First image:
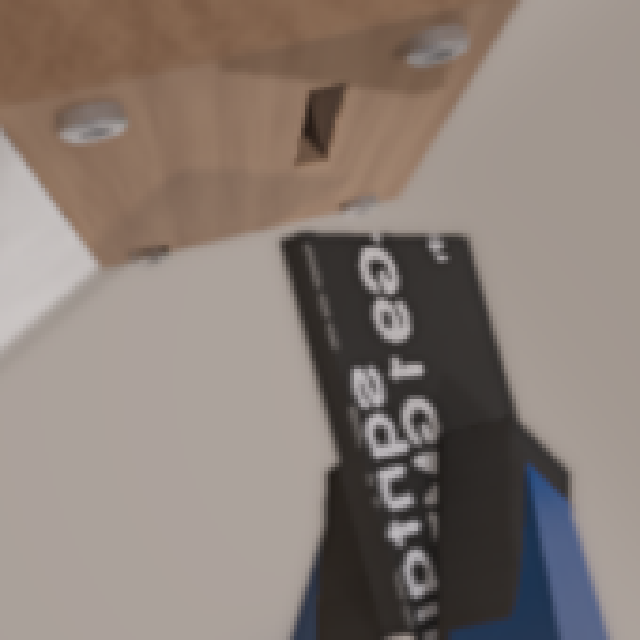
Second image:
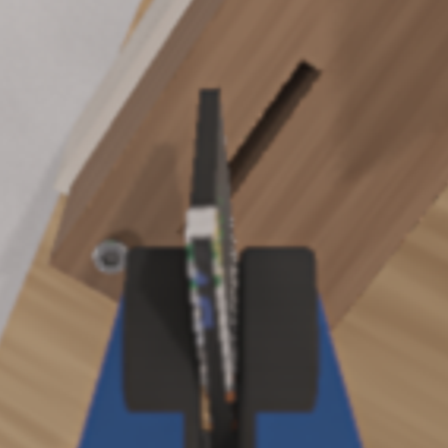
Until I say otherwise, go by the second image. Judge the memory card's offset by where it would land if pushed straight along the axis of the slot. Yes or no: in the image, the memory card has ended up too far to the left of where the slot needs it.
Yes
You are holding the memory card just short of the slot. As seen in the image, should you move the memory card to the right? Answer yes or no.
Yes
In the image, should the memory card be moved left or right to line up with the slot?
Right
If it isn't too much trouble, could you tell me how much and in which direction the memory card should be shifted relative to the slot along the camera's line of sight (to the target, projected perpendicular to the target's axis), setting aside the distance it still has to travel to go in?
0.8 mm toward the camera
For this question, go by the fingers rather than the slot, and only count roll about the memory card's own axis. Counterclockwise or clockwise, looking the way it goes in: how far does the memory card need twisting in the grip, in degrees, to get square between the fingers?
clockwise, 5 degrees
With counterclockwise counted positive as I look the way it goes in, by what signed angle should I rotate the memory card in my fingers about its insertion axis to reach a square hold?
-5°
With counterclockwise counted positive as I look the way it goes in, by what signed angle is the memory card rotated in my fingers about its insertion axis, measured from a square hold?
5°
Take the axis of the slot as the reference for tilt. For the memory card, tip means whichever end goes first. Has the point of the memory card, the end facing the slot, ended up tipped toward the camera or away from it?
Toward the camera
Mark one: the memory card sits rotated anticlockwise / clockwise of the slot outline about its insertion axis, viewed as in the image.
anticlockwise
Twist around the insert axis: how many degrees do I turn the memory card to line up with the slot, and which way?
38°, clockwise
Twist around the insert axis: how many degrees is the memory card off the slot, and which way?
38°, counterclockwise
